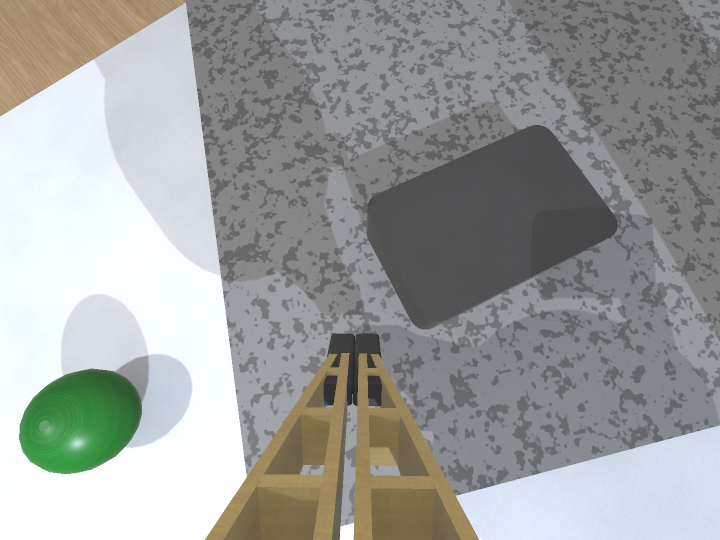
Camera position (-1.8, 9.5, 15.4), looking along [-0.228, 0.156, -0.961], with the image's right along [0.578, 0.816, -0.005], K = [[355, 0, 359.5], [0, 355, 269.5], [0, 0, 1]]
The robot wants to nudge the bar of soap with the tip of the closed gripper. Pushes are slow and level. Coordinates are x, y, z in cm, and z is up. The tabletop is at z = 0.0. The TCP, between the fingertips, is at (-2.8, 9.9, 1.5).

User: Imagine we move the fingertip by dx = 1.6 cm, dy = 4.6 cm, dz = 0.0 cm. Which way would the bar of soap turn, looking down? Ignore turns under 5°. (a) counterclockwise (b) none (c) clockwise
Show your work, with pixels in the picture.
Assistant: The push goes from (355, 342) to (474, 307).
In the picture, it goes mostly right.
The center of mass is at (480, 227).
The push's line passes below the center of mass.
Pushing right, below the center of mass, turns it counterclockwise.
Answer: a
